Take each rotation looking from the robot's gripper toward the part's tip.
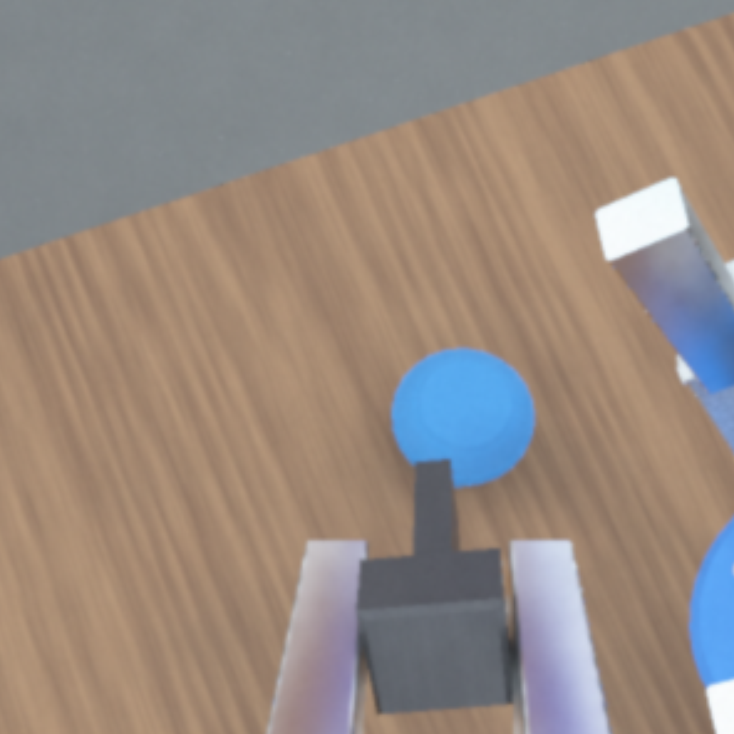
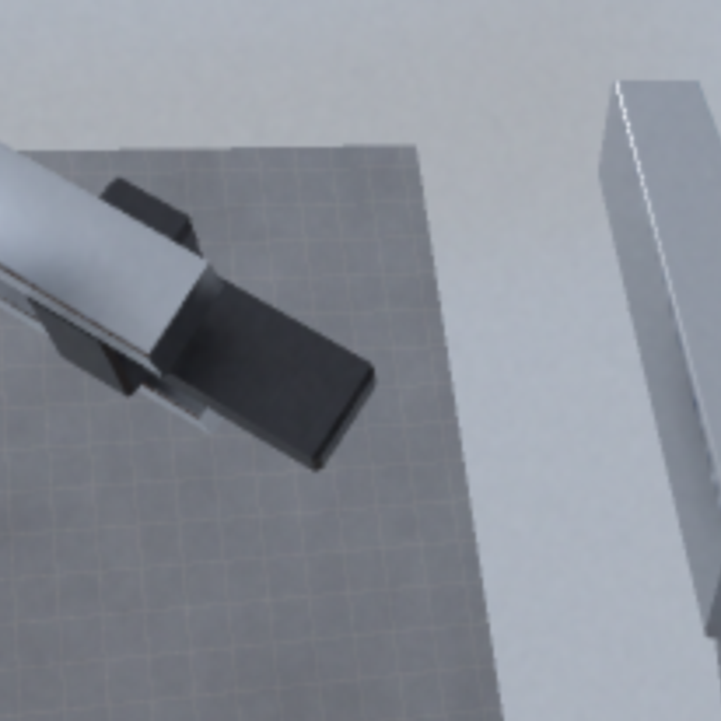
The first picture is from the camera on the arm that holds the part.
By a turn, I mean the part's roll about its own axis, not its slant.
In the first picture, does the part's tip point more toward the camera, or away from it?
Away
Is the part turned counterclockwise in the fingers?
Yes
